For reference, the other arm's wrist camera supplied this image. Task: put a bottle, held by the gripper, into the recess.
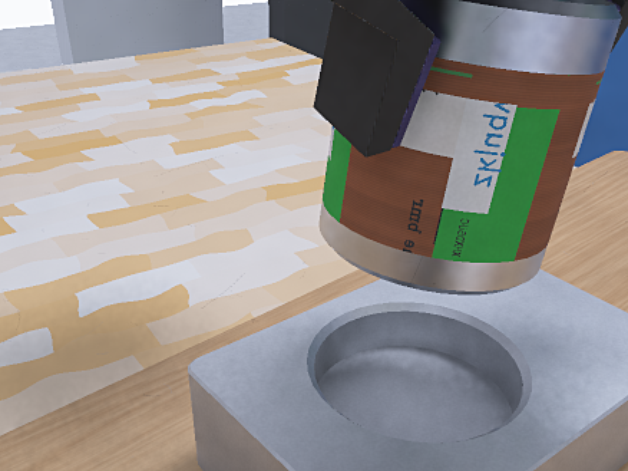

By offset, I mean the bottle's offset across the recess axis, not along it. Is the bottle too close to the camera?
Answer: No.
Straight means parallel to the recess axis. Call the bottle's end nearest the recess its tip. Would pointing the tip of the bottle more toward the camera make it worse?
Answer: Yes
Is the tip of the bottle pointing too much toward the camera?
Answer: Yes
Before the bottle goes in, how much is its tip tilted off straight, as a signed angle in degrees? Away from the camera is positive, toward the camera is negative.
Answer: -6°
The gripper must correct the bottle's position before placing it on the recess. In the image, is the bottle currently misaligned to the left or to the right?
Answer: To the left
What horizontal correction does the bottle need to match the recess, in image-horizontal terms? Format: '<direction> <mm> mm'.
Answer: right 2.0 mm
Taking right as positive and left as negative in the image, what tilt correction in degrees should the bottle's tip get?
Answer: 5°
